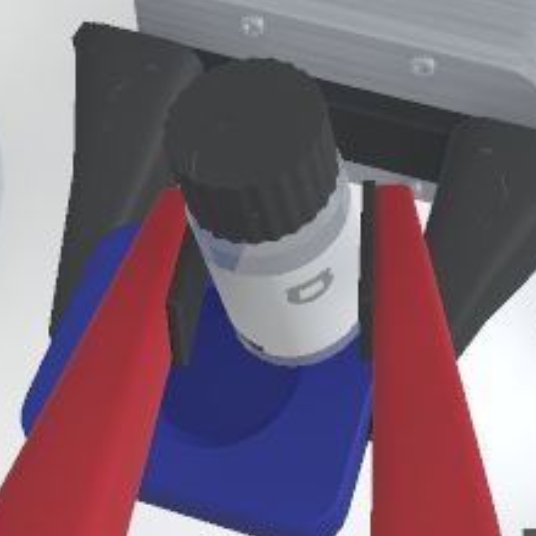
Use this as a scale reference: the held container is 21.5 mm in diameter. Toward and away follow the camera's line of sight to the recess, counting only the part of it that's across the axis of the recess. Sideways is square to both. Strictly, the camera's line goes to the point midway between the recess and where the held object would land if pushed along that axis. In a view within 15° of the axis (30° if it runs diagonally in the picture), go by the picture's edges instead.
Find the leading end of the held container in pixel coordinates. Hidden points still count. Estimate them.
(303, 304)

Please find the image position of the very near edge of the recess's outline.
(239, 429)

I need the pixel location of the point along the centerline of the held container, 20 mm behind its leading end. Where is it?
(280, 231)

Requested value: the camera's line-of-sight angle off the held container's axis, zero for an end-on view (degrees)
30.7

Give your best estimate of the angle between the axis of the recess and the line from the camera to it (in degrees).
19.1

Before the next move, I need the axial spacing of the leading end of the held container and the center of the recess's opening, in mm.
7.1

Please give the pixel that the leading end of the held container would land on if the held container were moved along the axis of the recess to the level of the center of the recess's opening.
(307, 319)

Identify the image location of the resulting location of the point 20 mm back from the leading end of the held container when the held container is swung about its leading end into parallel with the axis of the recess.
(293, 253)

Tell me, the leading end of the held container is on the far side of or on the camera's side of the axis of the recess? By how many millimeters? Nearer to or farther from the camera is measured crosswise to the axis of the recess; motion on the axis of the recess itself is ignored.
0.1 mm to the far side

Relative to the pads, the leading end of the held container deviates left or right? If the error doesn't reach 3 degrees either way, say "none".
Right

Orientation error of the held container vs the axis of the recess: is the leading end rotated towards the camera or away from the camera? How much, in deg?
10.9 degrees towards

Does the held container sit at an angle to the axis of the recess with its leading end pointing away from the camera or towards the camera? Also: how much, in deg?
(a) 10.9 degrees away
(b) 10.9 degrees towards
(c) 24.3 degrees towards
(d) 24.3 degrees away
b
